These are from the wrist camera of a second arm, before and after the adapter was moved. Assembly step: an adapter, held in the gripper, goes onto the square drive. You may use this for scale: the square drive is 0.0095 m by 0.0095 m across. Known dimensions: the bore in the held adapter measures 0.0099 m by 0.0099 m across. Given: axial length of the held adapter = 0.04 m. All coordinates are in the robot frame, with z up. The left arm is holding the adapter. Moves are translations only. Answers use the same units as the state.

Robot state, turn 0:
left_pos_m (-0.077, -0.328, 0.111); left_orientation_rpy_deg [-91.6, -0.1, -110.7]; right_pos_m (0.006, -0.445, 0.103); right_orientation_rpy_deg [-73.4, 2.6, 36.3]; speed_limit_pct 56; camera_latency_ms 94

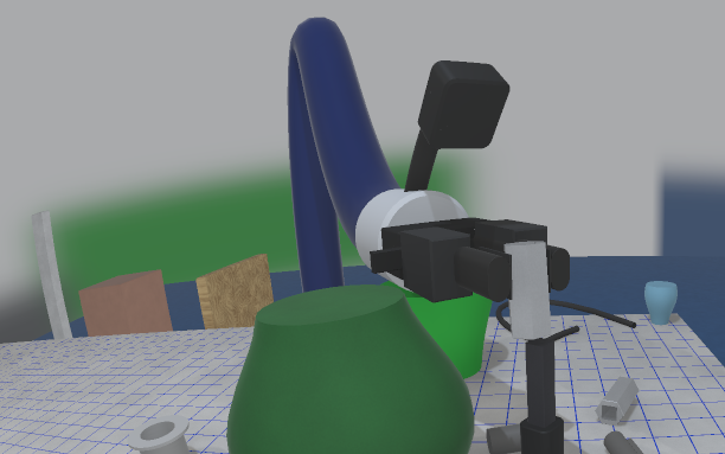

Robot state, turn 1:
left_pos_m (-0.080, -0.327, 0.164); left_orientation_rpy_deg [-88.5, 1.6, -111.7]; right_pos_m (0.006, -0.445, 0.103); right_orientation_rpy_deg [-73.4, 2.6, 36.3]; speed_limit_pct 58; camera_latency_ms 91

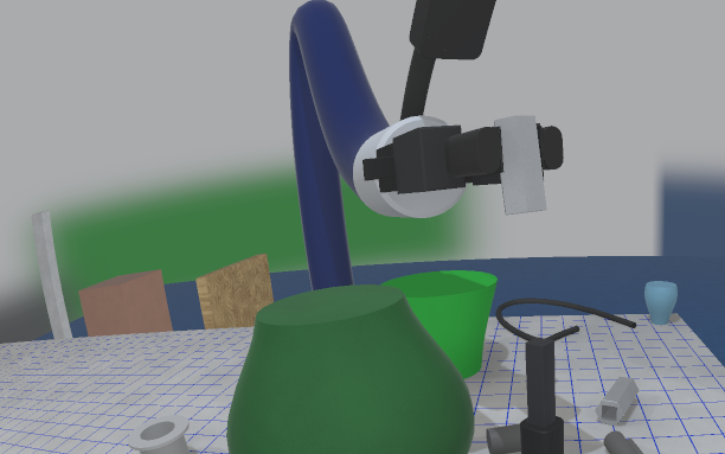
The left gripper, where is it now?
(-0.080, -0.327, 0.164)
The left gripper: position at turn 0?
(-0.077, -0.328, 0.111)
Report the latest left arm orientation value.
[-88.5, 1.6, -111.7]
